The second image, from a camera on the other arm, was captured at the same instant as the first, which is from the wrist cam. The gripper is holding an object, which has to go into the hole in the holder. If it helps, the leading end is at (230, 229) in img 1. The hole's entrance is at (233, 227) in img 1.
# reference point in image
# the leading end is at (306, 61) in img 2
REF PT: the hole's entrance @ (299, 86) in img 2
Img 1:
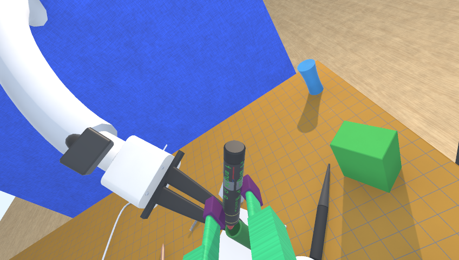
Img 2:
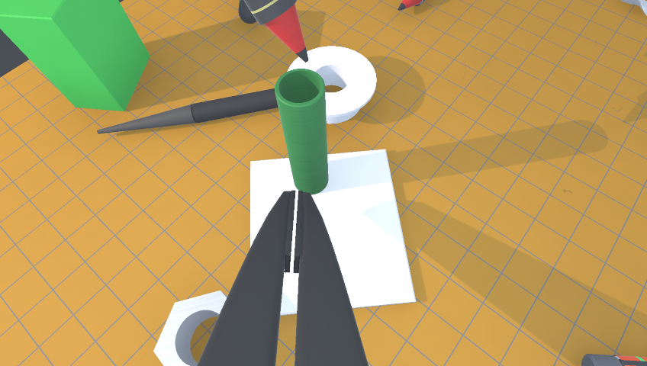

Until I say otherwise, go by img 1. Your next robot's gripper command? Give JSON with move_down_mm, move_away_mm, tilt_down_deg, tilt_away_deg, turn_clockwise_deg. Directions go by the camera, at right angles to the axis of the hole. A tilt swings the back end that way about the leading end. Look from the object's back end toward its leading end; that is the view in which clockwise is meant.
{"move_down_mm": -2.9, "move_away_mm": 4.1, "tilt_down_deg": 27, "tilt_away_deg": 22, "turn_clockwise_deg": 0}
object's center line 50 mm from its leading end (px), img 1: (232, 193)
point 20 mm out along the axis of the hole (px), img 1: (221, 219)
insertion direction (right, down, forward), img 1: [0.52, 0.59, 0.61]
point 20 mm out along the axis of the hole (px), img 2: (294, 40)
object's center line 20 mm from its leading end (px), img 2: (274, 5)
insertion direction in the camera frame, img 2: [0.02, 0.47, 0.88]
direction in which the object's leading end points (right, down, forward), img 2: [0.48, 0.68, 0.56]
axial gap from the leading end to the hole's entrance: 0.008 m
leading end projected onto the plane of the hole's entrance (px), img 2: (308, 77)
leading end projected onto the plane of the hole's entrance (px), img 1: (234, 232)
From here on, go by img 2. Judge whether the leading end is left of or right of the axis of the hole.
right
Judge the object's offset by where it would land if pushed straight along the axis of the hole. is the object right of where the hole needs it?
yes
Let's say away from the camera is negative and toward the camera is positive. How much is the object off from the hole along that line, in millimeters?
-4 mm
